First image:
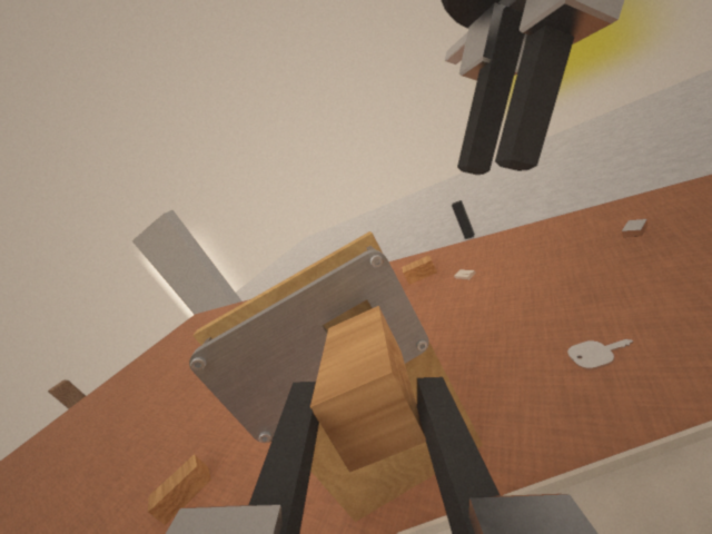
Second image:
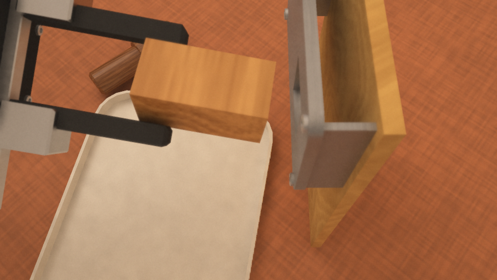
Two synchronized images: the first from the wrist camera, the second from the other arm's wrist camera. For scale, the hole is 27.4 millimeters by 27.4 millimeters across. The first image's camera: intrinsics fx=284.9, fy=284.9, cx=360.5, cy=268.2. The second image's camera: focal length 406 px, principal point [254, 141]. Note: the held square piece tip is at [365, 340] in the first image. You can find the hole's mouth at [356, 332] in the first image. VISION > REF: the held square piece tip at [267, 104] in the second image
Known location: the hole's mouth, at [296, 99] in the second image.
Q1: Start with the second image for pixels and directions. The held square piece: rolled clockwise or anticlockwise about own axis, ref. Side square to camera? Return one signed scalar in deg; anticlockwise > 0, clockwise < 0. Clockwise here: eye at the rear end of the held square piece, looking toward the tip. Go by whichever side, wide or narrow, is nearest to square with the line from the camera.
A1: 27.7
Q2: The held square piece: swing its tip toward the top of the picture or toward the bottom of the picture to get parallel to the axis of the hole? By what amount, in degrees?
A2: Up, 10.0 degrees
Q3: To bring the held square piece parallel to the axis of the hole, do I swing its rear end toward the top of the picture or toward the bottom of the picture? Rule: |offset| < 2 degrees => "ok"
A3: Down
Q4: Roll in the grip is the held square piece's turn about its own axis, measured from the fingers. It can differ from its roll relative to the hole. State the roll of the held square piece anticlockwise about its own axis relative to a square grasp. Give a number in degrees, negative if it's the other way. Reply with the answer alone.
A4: 23.6
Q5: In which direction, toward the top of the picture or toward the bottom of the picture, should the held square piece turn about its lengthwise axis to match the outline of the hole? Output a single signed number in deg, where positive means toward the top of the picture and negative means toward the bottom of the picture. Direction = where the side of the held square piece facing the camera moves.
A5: 2.9
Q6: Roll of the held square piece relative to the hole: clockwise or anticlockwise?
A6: Clockwise
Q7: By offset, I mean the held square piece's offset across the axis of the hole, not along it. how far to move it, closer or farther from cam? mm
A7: farther, 2.5 mm
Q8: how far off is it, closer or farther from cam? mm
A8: closer, 2.5 mm
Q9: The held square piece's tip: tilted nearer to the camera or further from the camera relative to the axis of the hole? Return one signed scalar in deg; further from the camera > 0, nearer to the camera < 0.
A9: 2.3
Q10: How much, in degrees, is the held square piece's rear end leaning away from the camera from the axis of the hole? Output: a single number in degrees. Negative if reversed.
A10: -2.3
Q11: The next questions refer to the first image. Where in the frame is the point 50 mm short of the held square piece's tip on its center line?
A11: [369, 413]
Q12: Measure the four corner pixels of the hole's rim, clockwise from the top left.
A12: [321, 325], [367, 299], [389, 338], [346, 363]
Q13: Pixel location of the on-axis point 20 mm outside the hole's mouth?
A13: [363, 352]
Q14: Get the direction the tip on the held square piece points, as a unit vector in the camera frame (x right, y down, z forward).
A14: [-0.01, -0.23, 0.97]
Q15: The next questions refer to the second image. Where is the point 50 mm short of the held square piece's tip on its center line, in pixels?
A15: [153, 83]
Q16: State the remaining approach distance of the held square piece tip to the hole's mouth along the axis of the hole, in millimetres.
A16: 12.9 mm
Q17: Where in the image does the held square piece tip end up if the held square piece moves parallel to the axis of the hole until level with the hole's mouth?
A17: [297, 104]
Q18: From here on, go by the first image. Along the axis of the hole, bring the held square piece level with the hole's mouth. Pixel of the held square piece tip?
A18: [360, 327]
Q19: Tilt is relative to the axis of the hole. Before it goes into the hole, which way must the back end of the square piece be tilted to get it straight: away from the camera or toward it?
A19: The back end must be tilted 5.6° away from the camera.
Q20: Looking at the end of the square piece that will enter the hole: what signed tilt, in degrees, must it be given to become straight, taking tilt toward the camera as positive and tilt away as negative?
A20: 5.6°
